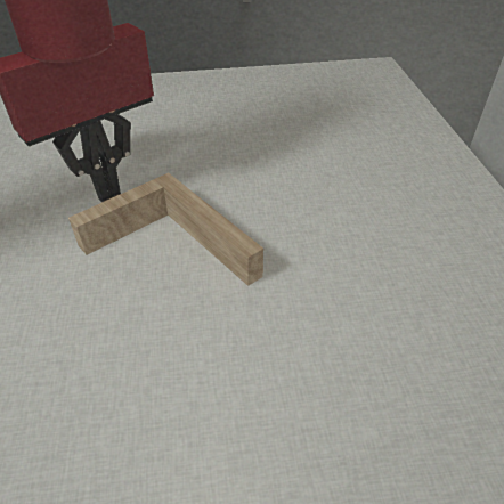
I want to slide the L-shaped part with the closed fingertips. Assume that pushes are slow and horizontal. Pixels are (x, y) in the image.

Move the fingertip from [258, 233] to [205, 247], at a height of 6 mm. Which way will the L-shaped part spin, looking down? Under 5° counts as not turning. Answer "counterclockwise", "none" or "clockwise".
clockwise
